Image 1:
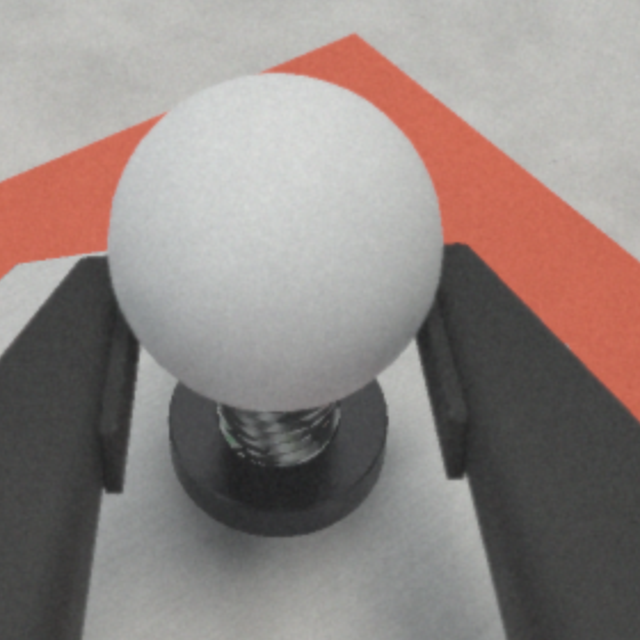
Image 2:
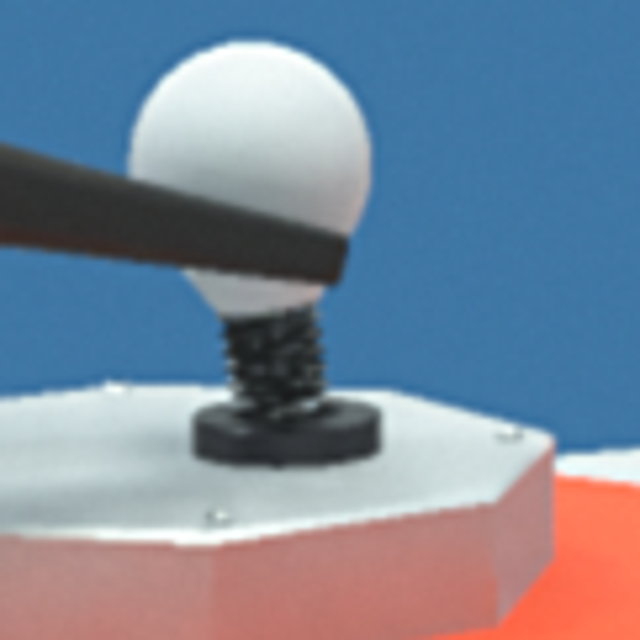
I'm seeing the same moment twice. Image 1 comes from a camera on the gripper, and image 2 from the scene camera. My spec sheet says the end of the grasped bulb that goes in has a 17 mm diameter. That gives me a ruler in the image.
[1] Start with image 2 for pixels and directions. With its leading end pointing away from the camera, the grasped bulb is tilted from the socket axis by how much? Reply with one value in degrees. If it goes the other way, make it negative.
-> 0
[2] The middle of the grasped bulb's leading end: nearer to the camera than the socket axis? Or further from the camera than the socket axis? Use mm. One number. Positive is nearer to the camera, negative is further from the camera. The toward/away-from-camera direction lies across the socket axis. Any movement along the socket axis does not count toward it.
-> 0
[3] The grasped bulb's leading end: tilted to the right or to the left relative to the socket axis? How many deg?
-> 6 deg right
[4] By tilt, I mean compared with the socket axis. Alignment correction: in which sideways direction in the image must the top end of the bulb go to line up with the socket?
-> Right
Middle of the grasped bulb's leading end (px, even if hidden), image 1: (278, 414)
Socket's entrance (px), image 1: (278, 411)
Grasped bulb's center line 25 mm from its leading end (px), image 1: (276, 310)
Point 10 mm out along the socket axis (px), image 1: (279, 366)
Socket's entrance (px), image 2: (287, 412)
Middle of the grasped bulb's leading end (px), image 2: (280, 407)
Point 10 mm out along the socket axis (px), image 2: (285, 349)
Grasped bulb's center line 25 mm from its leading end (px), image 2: (261, 252)
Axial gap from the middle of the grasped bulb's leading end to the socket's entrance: 1 mm
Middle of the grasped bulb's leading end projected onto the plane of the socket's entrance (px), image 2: (280, 412)
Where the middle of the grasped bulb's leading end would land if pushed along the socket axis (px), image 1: (278, 418)
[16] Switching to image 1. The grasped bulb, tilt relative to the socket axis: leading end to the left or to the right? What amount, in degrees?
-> 1 deg right
